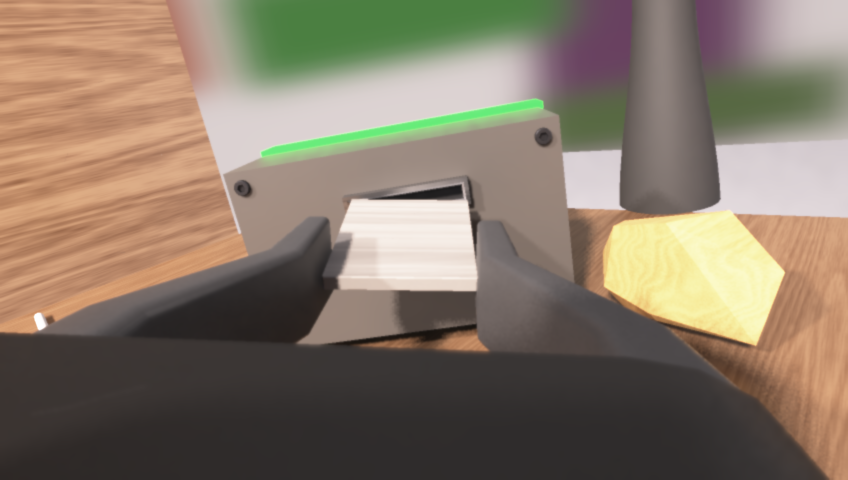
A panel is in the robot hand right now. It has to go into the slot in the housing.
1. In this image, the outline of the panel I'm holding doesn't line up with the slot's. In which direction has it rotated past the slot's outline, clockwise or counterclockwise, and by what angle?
Clockwise, 10°.
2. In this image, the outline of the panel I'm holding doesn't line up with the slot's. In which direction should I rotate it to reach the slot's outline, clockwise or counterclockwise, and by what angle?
Counterclockwise, 10°.
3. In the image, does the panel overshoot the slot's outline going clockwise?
Yes.
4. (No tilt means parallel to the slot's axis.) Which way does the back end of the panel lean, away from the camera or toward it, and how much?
Away from the camera, 8 degrees.
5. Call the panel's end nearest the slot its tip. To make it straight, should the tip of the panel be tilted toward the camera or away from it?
The tip should be tilted 8° away from the camera.
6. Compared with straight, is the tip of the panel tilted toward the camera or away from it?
The tip is tilted 8° toward the camera.
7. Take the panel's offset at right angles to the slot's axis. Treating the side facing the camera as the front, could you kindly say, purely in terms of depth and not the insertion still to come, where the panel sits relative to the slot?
In front of it
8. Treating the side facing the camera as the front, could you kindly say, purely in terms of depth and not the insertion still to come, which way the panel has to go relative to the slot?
Toward the back
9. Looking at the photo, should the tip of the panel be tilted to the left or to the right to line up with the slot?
To the right.
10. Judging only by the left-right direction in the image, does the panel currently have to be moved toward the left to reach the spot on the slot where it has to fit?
Yes
